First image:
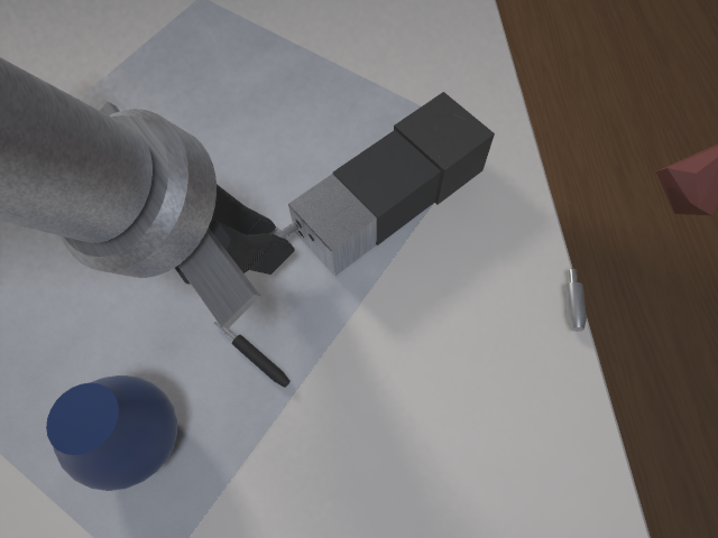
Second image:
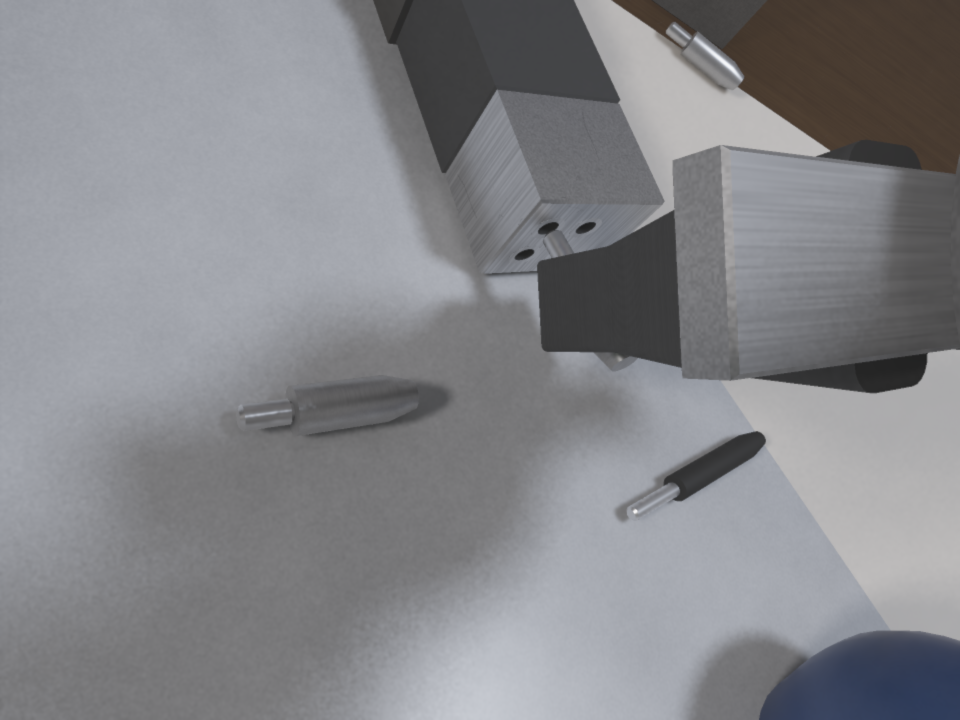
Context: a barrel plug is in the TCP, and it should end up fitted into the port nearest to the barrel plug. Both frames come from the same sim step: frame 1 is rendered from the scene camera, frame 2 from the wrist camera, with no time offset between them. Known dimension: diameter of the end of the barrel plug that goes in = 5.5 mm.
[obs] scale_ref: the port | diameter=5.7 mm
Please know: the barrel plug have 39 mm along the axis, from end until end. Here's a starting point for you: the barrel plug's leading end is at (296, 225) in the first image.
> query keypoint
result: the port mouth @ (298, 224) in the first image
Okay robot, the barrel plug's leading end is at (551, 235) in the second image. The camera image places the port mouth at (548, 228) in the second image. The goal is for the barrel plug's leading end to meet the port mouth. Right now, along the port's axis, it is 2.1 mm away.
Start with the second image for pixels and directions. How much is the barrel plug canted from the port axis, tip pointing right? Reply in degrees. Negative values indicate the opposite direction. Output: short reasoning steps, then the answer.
Tip at (551, 235)
30 mm back along its center line: (606, 331)
If it were straight, that would be at (592, 340)
The difference has a component of 16.0 px right
At about 4.25 px/mm, that's 16.0 / 4.25 = 3.8 mm
Its rear end leans asin(3.8 / 30) = 7° that way, so its tip points left
Answer: -7
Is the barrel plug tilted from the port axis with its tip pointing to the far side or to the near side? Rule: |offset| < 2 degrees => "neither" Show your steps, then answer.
If it were straight, the barrel plug would be seen about 65° from end-on
It's seen about 62° from end-on
Its rear end leans 65 - 62 = 3° to the near side, so its tip points to the far side
Answer: far side
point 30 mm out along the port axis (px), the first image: (258, 252)
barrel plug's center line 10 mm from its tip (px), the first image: (283, 234)
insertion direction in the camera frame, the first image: [0.76, -0.58, 0.28]
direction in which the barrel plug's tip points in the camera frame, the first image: [0.72, -0.56, 0.41]
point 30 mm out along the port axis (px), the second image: (589, 333)
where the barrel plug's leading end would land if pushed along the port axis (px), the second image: (548, 228)
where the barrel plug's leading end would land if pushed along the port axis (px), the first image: (298, 223)
